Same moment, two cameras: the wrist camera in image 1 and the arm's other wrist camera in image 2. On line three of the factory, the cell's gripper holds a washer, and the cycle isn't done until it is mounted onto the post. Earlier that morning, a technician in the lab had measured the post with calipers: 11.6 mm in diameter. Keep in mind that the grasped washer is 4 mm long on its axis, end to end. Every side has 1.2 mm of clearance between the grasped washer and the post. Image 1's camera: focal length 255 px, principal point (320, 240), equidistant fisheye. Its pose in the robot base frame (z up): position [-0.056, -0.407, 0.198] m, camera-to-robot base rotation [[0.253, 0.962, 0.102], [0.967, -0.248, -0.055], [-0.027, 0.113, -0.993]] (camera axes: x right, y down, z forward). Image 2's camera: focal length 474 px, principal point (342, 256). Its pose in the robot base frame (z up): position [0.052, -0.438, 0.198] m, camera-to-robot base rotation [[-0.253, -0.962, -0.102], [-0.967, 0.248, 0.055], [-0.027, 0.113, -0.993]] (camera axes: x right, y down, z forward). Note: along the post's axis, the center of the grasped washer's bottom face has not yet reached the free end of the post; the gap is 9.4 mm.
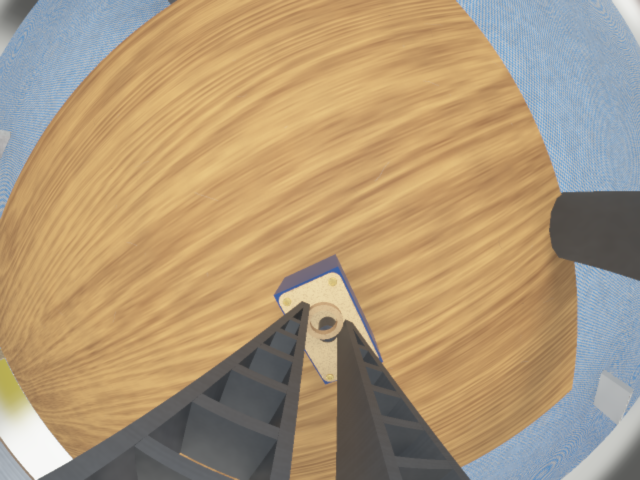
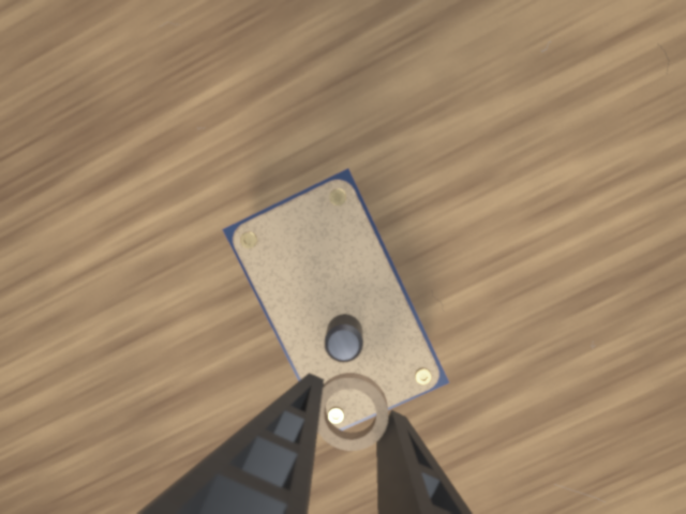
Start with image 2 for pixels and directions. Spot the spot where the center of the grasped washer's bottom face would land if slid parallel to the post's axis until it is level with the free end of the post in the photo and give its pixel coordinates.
(351, 394)
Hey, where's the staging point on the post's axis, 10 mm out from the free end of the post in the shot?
(342, 356)
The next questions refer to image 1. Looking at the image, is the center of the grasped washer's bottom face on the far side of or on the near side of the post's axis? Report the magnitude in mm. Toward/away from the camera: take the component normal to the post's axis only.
14.9 mm to the near side
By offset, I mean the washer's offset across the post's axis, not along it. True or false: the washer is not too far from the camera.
True
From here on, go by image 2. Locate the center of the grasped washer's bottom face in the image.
(351, 407)
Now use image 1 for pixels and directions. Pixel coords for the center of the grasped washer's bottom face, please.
(323, 319)
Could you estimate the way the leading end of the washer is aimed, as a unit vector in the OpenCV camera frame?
[-0.03, -0.14, 0.99]
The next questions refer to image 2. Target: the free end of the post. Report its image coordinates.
(343, 345)
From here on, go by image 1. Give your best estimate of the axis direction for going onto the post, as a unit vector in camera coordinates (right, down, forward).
[0.03, -0.11, 0.99]
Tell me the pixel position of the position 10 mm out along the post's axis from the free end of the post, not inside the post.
(327, 343)
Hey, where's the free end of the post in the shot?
(327, 335)
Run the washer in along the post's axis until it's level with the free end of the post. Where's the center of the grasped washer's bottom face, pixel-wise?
(323, 312)
